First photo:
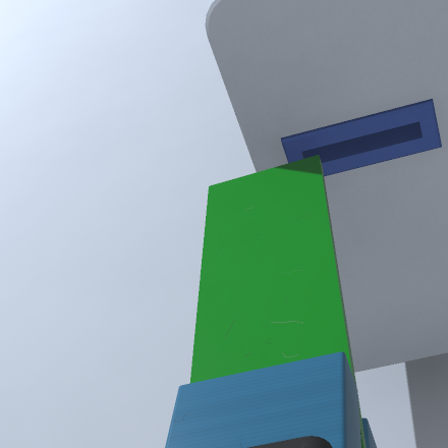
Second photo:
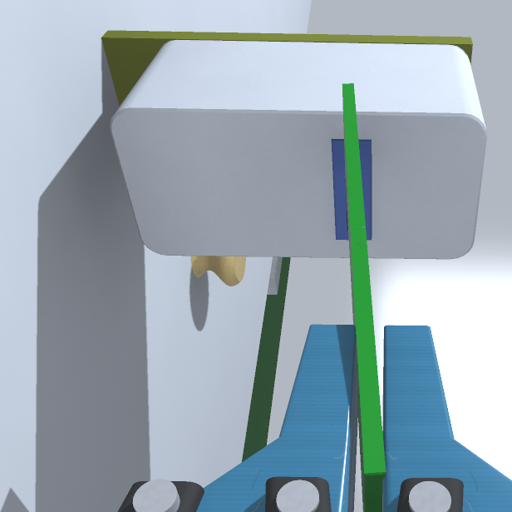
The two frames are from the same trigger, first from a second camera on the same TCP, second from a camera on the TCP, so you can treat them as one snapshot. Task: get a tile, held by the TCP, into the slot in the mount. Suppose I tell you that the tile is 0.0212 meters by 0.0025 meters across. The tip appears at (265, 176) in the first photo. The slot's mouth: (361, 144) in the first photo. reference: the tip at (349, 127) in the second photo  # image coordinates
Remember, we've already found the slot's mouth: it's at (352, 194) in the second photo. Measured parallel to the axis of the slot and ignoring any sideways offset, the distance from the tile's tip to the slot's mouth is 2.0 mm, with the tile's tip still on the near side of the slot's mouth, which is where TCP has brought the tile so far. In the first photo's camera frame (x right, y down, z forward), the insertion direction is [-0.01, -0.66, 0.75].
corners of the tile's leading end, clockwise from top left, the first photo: (208, 185), (318, 154), (322, 166), (213, 197)
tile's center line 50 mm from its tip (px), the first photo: (269, 329)
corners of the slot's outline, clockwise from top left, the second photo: (344, 153), (358, 153), (359, 231), (347, 231)
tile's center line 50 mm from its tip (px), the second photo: (358, 274)
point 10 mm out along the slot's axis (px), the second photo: (350, 216)
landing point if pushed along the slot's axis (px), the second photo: (349, 123)
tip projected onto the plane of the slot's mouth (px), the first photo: (265, 170)
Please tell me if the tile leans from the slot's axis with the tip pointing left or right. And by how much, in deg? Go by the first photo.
left, 3°
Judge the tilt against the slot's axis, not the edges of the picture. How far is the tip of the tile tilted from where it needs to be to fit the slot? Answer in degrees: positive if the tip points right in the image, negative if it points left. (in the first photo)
-3°
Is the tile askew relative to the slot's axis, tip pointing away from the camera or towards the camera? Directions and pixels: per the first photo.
away
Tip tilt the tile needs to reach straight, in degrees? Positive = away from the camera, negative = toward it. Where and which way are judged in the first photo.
-5°
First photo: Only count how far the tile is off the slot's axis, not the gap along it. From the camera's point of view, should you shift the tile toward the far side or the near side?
The near side
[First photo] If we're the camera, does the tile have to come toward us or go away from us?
toward us
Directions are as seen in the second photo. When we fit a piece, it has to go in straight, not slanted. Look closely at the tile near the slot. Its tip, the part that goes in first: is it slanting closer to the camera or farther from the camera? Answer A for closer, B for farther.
A
